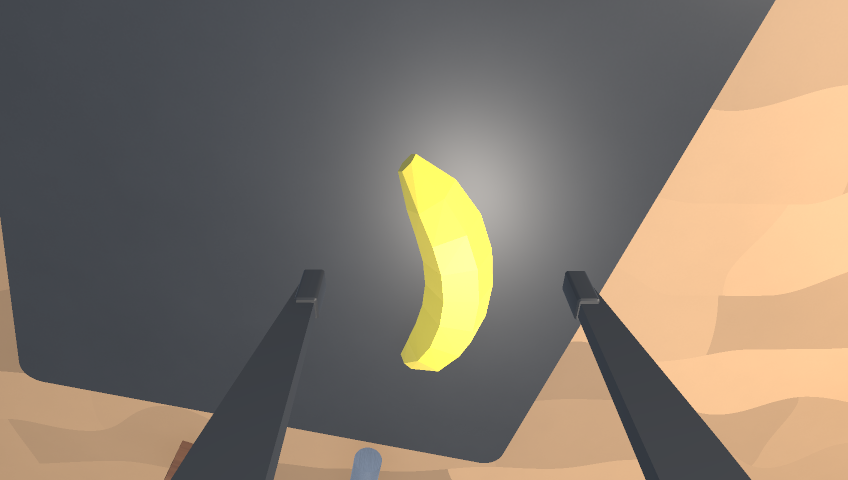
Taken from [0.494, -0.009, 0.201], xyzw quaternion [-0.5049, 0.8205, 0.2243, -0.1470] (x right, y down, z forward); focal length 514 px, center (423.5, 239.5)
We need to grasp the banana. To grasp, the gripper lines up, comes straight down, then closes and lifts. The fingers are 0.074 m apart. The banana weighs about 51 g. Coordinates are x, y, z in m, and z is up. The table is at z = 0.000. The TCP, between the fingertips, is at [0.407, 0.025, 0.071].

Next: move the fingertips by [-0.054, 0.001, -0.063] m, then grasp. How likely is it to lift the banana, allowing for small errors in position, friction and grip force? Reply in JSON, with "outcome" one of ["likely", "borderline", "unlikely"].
{"outcome": "likely"}

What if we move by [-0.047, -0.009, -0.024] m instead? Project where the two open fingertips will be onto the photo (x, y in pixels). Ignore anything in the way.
[419, 323] and [608, 324]

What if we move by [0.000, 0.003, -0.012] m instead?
[324, 260] and [547, 262]
